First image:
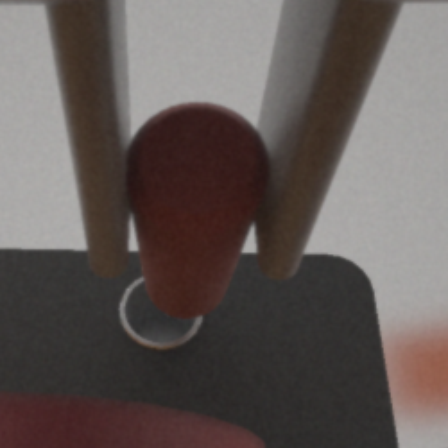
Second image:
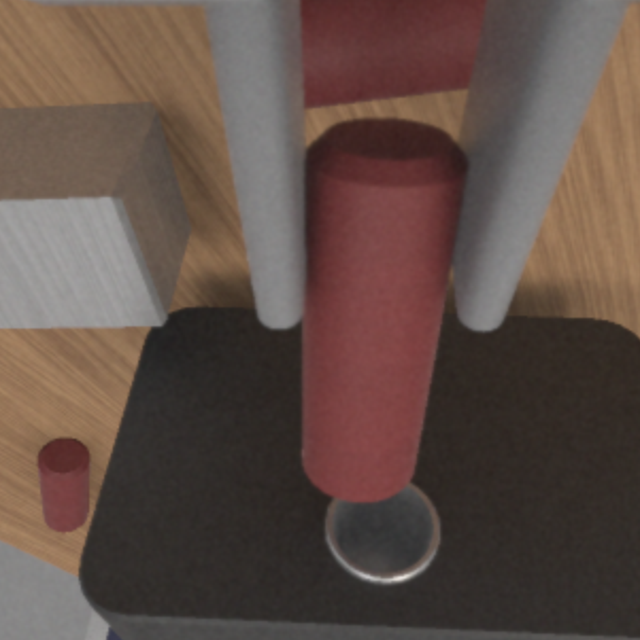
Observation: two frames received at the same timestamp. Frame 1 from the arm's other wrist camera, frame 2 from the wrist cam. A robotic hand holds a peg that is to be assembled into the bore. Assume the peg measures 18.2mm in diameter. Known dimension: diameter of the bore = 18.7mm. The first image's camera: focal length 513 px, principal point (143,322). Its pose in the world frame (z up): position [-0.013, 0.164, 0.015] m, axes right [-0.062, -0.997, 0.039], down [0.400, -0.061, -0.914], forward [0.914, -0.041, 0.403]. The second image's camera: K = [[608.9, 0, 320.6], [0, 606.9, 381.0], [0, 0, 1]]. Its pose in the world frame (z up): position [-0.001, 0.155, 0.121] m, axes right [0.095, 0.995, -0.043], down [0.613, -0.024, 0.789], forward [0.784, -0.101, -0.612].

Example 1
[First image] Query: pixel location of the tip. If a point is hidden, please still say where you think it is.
(185,280)
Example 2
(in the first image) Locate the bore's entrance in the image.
(161,308)
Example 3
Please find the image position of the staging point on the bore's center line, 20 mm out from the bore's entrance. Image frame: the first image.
(161,269)
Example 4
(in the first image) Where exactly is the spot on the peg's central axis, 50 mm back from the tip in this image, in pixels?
(196,170)
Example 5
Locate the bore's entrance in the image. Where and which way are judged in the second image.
(382,523)
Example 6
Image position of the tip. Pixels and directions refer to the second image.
(357,466)
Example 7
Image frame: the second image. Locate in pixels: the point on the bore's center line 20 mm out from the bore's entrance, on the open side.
(392,470)
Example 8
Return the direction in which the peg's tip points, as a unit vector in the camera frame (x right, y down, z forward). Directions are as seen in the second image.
[-0.02, 0.77, 0.64]
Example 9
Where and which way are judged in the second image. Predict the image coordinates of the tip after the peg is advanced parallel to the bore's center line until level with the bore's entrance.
(353,514)
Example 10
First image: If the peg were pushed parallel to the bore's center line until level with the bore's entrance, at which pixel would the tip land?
(182,314)
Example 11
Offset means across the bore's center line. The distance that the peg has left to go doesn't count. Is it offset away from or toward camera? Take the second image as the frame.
Away
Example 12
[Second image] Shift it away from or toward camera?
Toward
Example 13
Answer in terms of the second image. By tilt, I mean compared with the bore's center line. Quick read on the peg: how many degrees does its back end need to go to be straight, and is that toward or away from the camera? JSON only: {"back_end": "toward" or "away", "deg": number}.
{"back_end": "toward", "deg": 12}
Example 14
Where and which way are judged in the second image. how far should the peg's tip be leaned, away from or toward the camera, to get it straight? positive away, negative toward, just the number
+12°
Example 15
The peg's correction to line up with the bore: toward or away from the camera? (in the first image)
Away
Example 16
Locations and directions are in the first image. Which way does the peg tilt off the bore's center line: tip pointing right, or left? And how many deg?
right, 1°
